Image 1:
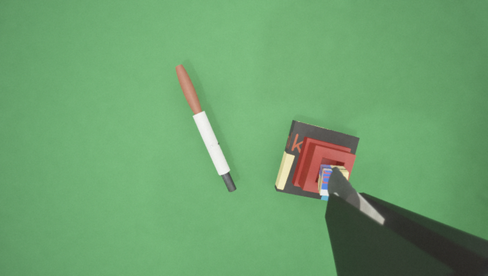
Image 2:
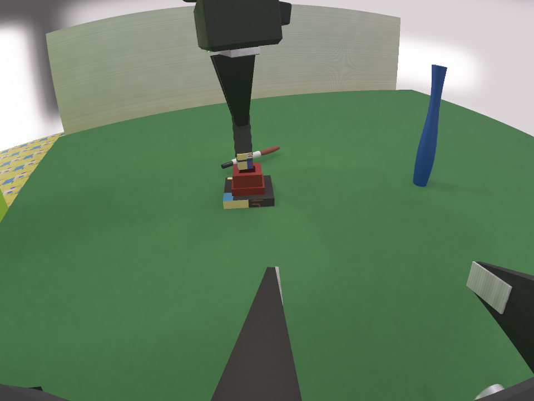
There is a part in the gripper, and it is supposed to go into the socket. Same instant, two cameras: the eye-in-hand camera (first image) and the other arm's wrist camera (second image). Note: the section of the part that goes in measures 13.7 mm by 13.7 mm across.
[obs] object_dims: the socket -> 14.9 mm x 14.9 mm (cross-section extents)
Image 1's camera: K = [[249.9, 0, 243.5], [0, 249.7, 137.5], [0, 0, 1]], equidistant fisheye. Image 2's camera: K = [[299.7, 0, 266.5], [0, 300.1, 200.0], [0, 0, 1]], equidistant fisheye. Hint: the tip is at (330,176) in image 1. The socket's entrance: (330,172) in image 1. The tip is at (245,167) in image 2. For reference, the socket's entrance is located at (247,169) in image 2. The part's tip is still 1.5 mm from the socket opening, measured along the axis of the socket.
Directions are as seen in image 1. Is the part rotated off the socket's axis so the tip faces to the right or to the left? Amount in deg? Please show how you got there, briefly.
Tip at (330,176)
30 mm back along its center line: (340,193)
If it were straight, that would be at (352,194)
The difference has a component of 11.5 px to the left
At about 1.88 px/mm, that's 11.5 / 1.88 = 6.1 mm
Its rear end leans asin(6.1 / 30) = 12° that way, so its tip points to the right
=> 12° right

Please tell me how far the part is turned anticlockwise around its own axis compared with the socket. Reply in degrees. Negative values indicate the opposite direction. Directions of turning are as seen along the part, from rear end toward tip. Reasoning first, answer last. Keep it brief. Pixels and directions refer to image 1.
Across its tip, its midline runs from (319,175) to (340,177)
Matched to the socket, that would run from (319,173) to (340,179)
So it's rolled about 10° anticlockwise
=> 10

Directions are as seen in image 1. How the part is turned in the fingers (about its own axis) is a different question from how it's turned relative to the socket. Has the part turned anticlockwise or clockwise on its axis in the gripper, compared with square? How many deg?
2° clockwise
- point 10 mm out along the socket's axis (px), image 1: (336,177)
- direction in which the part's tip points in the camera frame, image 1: [0.17, -0.12, 0.98]
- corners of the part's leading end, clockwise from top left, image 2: (237,167), (250,165), (252,168), (239,170)
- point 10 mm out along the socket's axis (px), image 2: (246,159)
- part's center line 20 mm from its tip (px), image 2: (243,147)
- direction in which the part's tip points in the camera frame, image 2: [0.06, 0.94, 0.34]
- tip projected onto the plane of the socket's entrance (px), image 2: (245,169)
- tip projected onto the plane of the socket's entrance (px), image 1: (329,175)

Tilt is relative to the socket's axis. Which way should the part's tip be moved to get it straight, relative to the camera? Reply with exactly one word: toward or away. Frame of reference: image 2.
away

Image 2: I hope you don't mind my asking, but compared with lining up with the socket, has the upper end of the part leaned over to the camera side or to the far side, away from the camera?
Far side

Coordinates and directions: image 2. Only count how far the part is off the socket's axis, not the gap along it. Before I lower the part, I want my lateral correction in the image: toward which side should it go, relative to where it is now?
The right.

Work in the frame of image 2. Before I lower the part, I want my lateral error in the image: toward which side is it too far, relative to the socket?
The left.
